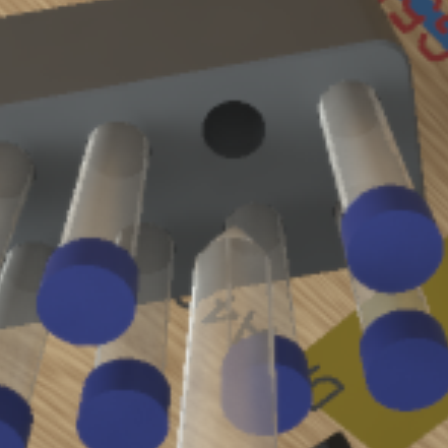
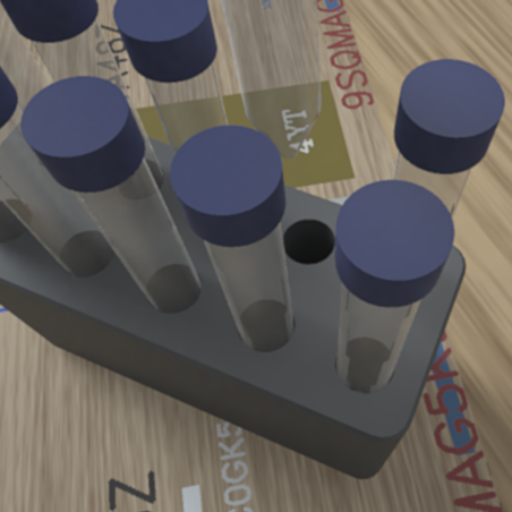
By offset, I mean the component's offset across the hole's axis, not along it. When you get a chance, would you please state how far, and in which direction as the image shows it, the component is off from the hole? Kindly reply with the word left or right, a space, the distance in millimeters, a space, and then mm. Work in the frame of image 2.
left 3.3 mm
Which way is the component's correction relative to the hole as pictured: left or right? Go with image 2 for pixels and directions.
Right
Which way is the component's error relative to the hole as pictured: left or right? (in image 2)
Left
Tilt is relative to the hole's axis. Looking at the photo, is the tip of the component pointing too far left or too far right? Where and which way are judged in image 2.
It's pointing too far right.
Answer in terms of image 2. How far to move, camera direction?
3.0 mm away from the camera.
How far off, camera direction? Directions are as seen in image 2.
3.0 mm too close to the camera.
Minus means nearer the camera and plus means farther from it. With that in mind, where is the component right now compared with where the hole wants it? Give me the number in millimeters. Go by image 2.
-3.0 mm
